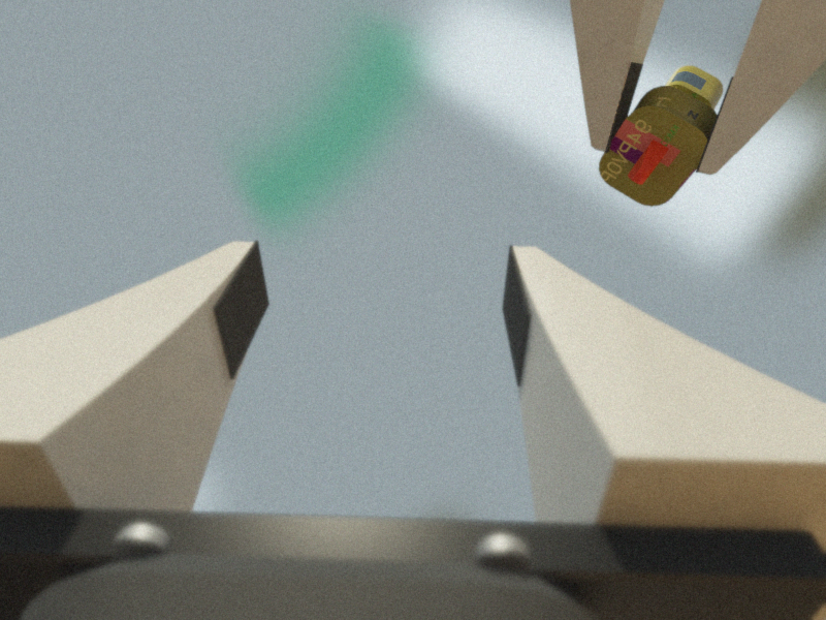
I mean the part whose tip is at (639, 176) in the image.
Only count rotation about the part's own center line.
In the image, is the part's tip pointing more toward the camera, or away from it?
toward

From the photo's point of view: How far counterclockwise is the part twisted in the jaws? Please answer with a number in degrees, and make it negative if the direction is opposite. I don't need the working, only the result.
-20

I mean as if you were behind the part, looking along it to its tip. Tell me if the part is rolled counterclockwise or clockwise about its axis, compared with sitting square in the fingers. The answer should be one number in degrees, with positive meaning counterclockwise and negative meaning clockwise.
20
